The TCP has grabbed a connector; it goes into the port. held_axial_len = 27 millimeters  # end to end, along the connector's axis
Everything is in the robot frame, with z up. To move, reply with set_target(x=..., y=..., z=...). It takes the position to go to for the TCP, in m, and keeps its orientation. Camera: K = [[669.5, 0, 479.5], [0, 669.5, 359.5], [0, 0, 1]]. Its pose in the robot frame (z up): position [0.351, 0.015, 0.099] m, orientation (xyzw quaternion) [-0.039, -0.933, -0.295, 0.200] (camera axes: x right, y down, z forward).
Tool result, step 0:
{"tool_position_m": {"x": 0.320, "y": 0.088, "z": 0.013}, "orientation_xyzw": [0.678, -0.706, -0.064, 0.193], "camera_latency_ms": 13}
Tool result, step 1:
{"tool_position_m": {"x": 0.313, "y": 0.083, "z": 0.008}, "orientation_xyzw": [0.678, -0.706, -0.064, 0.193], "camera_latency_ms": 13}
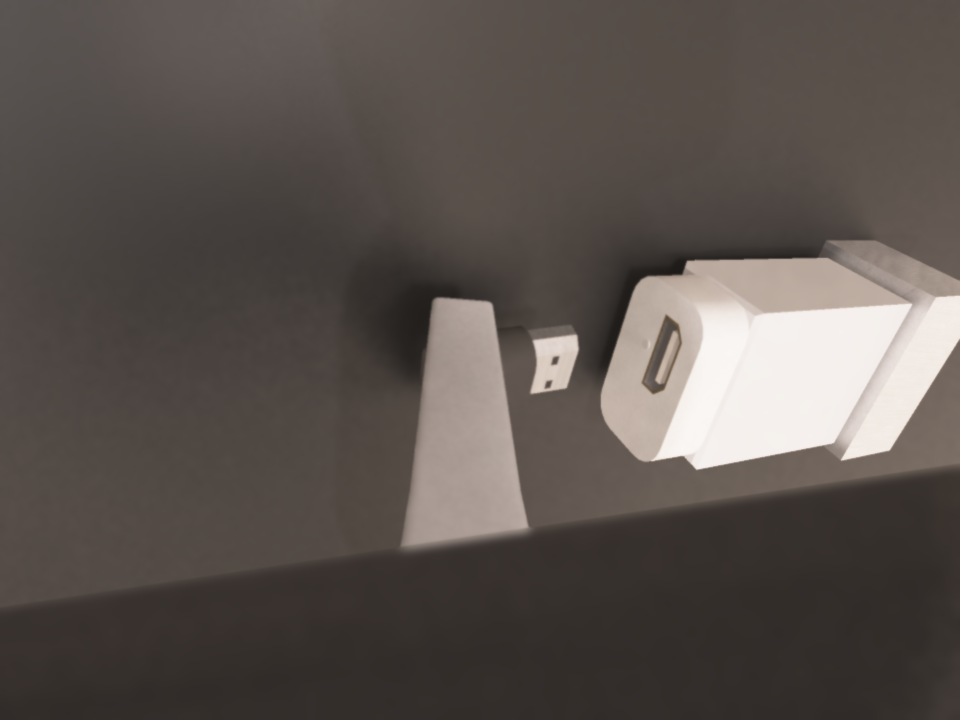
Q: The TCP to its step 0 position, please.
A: set_target(x=0.320, y=0.088, z=0.013)
